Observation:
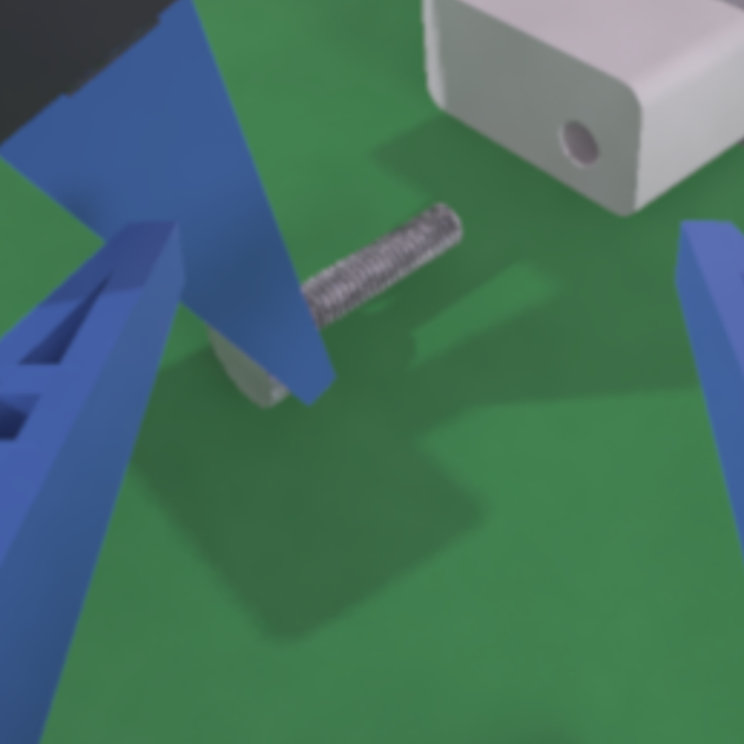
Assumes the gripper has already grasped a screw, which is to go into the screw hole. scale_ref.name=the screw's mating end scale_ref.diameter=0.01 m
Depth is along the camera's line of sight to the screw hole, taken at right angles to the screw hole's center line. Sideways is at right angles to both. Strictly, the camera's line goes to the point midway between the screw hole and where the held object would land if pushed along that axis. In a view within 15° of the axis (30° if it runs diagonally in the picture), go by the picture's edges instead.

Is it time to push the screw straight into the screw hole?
Yes. It's lined up and straight, so push it straight in.

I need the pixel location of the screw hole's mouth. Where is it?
(578, 144)

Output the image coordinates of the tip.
(448, 223)

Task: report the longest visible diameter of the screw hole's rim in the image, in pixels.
49

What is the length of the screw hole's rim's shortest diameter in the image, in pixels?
29

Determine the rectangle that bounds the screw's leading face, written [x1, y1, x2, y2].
[433, 203, 462, 242]

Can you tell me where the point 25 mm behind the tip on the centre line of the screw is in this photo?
(357, 278)

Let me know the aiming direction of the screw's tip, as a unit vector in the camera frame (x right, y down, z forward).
[0.74, -0.40, 0.54]

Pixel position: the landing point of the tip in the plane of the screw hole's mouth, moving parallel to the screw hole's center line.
(579, 143)
